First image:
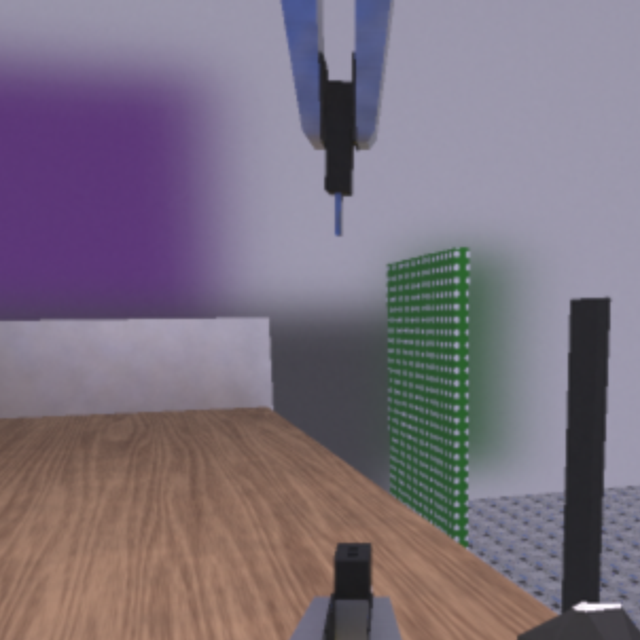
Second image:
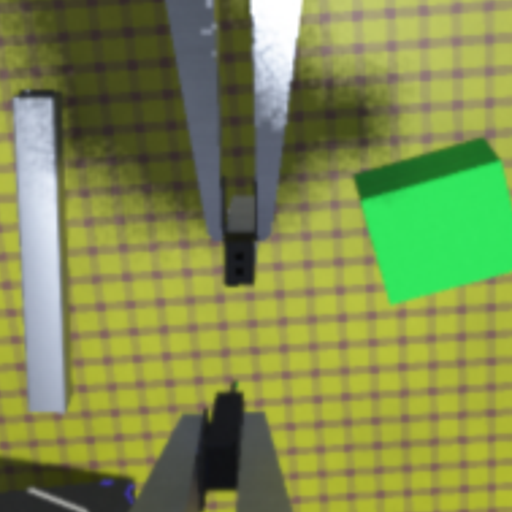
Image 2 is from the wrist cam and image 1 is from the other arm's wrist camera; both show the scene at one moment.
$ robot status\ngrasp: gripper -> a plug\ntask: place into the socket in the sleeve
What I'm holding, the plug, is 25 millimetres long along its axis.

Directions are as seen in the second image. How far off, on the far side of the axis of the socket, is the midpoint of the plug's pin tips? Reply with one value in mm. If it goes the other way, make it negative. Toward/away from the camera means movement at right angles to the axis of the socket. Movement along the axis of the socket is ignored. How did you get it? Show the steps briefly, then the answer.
The second image: tip at [235, 393], socket at [238, 264]
The first image: tip at [338, 235], socket at [352, 551]
Let g be the gap along the axis, d the offset away from the second image's camera, and s the offset to the right in the second image
s ≈ 2.3 mm
In the second image it looks 21.8 mm out along the axis: 0.31 g + 0.95 d - 0.01 s = 21.8
In the first image it looks 58.3 mm out along the axis: 0.94 g + 0.34 d + 0.07 s = 58.3
Solving: g = 60.7 mm, d = 3.2 mm
Answer: 3.2
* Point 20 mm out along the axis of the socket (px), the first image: [351, 454]
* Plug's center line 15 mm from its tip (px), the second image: [226, 434]
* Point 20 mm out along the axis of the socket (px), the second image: [234, 294]
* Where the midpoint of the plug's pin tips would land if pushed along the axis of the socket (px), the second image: [247, 277]
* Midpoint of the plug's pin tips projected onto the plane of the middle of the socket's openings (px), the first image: [344, 546]
